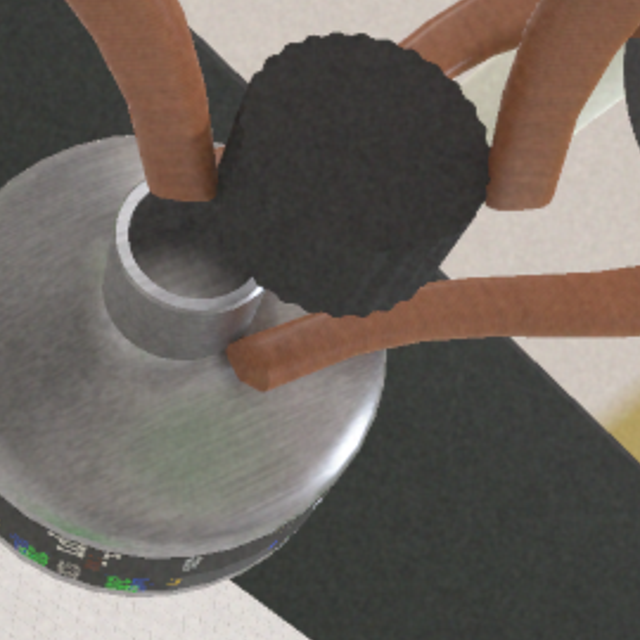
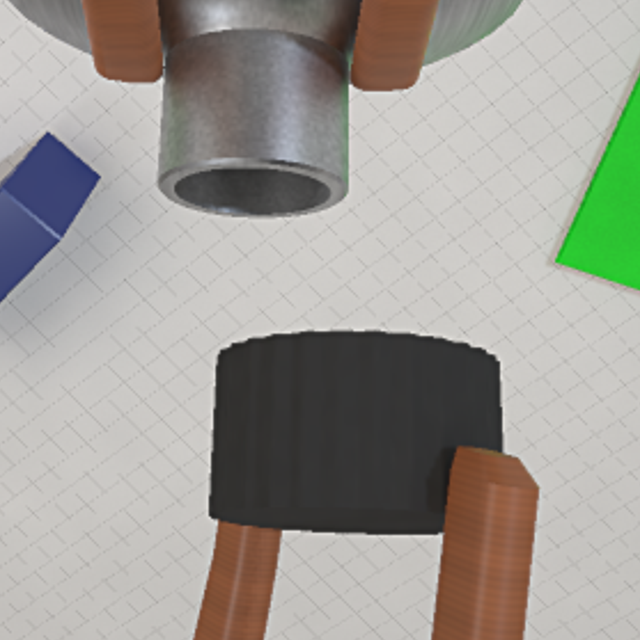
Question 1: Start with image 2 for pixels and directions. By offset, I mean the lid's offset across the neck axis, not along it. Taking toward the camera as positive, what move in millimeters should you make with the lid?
-8 mm

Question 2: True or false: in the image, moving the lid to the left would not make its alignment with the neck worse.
True

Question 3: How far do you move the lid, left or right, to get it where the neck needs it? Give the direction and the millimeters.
11 mm left

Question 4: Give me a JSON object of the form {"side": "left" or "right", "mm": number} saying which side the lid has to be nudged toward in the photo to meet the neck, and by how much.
{"side": "left", "mm": 11}

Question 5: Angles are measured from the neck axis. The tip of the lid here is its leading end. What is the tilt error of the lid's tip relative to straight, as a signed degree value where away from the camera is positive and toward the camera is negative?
+2°

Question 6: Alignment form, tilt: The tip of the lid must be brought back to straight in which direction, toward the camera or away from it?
The tip must be brought back 2° toward the camera.

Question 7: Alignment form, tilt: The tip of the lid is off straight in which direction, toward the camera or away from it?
The tip is off straight by 2° away from the camera.
